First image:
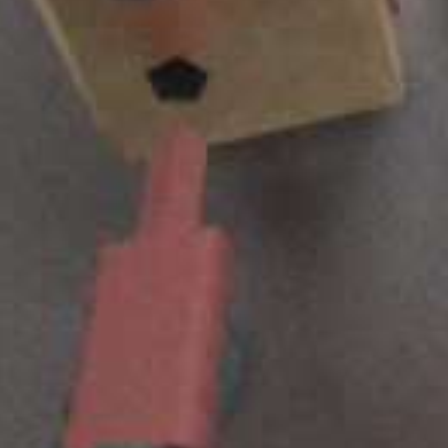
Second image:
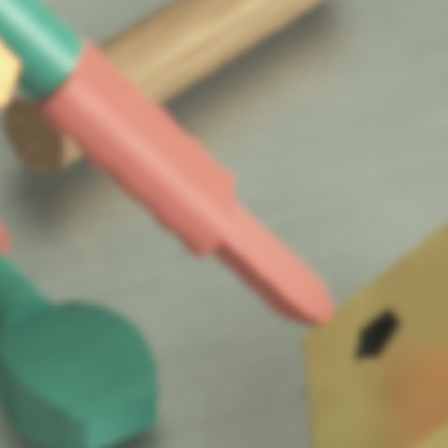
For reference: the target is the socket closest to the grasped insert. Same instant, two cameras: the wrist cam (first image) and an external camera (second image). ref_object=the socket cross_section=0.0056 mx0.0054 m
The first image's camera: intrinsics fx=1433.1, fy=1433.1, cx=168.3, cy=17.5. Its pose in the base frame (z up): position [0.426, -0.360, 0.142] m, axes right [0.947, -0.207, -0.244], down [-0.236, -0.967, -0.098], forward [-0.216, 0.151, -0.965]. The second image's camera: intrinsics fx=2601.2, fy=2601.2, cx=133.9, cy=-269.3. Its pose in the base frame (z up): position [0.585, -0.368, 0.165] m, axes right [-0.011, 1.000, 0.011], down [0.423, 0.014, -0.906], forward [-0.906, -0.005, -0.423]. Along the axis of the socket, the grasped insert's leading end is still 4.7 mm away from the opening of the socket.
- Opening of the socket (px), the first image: (177,81)
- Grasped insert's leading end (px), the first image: (183,132)
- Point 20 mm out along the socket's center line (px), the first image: (173,248)
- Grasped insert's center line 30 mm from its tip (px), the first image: (139,427)
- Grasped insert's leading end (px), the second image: (324,317)
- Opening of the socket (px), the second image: (376,335)
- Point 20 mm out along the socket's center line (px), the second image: (219,202)
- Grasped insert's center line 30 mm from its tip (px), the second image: (84,97)
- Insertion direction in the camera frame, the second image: [0.71, 0.64, 0.29]
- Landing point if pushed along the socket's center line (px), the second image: (360,347)
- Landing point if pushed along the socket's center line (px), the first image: (184,96)
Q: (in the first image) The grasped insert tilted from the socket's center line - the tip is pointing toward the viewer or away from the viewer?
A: Toward
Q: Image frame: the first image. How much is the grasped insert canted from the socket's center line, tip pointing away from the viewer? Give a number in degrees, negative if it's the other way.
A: -2
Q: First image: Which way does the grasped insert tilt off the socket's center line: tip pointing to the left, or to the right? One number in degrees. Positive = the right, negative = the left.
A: 5
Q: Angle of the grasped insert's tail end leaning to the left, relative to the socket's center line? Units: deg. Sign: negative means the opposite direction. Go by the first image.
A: 5
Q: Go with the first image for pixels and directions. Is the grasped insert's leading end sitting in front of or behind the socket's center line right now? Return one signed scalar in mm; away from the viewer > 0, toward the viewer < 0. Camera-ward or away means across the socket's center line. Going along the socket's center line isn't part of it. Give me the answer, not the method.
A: 1.8
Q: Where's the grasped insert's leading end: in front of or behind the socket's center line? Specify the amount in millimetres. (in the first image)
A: Behind, 1.8 mm
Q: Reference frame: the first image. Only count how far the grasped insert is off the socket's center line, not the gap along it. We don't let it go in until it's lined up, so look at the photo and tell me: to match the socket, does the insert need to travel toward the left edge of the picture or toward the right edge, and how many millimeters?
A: Toward the left edge, 0.6 mm
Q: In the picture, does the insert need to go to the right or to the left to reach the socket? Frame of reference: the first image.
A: It needs to go to the left.
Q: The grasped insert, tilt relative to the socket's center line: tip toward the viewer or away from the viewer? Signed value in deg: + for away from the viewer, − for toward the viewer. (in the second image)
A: -5
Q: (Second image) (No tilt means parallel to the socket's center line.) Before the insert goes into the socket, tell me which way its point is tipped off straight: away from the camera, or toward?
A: Toward
